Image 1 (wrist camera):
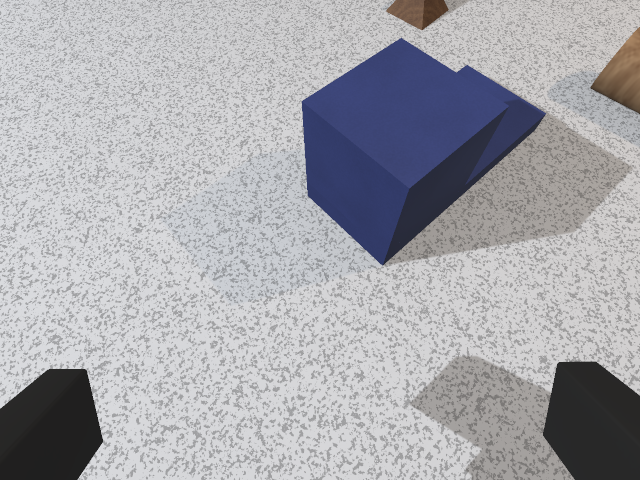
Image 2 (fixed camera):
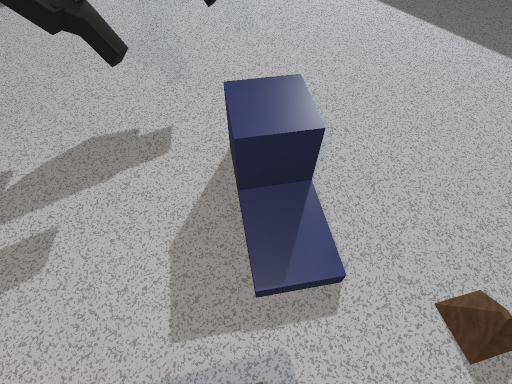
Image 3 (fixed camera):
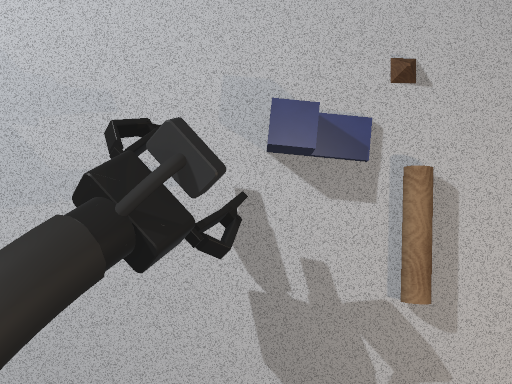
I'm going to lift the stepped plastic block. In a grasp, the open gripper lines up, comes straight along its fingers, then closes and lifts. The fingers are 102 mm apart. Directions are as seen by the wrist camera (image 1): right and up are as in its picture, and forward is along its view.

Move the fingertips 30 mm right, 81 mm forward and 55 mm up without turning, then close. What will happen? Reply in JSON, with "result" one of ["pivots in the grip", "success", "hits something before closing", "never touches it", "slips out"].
{"result": "slips out"}
